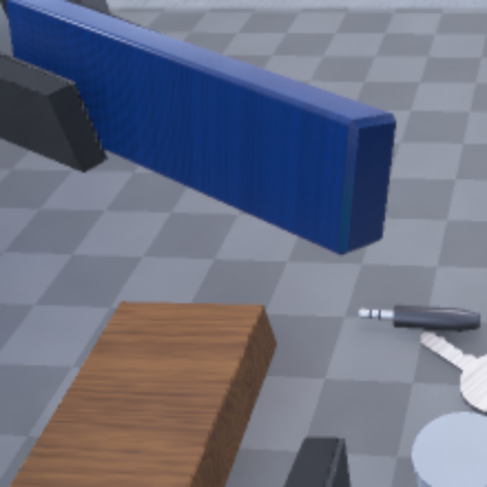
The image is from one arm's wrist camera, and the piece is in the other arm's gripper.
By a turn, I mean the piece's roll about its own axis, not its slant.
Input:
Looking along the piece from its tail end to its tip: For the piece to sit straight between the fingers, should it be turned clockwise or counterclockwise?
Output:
Clockwise
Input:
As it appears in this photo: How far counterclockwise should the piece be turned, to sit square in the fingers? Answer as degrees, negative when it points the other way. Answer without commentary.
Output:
19
